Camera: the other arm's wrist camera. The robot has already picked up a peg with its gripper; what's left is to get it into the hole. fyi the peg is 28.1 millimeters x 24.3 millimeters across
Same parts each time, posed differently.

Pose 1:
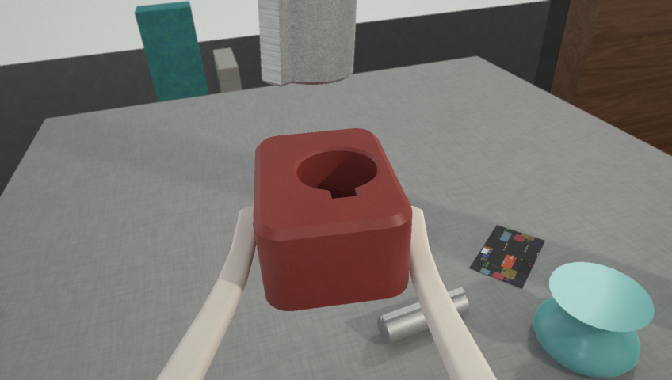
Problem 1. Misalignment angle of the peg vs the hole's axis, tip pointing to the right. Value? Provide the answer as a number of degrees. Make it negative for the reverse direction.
-4

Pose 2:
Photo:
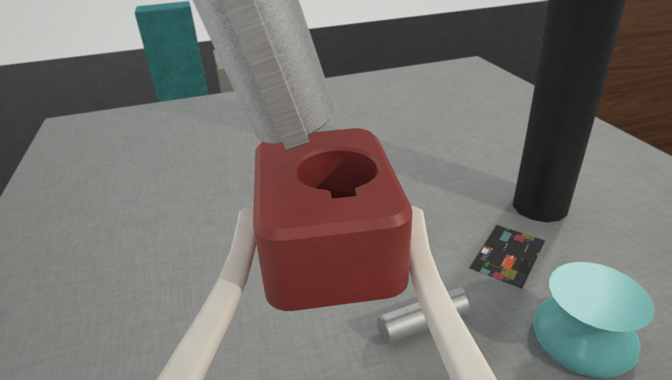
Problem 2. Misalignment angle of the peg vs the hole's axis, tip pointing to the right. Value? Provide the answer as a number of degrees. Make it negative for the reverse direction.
15

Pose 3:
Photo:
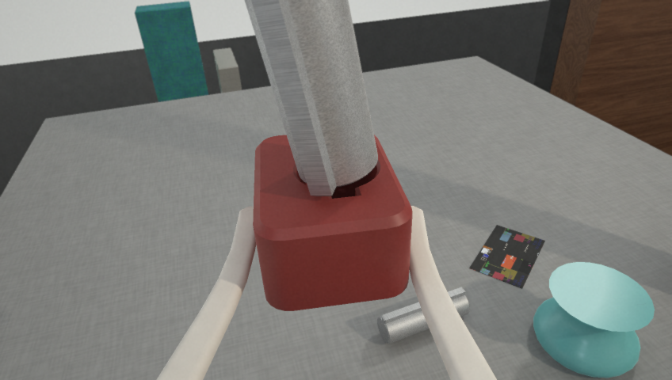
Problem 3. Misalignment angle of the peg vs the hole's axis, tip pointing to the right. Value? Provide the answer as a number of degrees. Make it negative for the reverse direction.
10

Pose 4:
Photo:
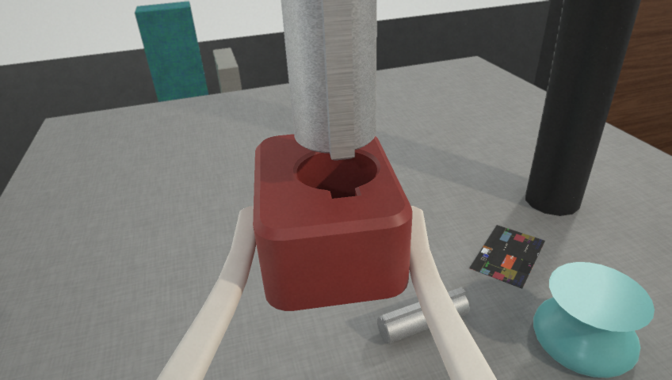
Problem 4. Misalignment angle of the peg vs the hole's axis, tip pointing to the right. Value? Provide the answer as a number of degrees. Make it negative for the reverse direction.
0
